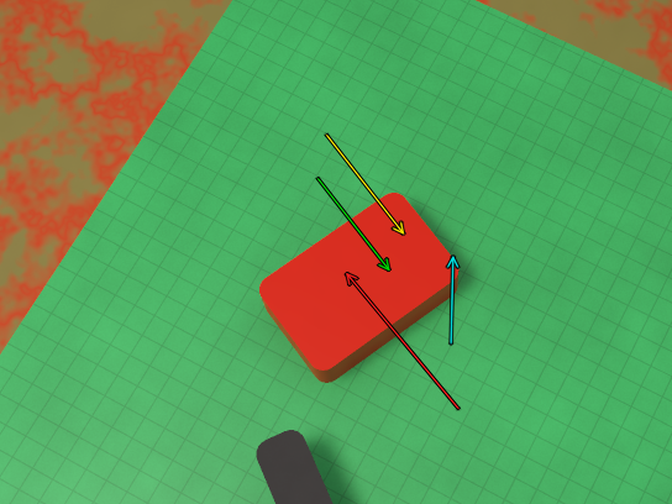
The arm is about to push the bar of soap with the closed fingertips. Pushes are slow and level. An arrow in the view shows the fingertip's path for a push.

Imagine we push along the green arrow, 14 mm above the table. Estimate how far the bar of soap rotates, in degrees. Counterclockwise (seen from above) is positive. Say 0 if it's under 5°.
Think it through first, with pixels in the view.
The push goes from (317, 178) to (388, 269).
In the view, it goes mostly down.
The center of mass is at (360, 287).
The push's line passes right of the center of mass.
Pushing down, right of the center of mass, turns it clockwise.
Answer: -35
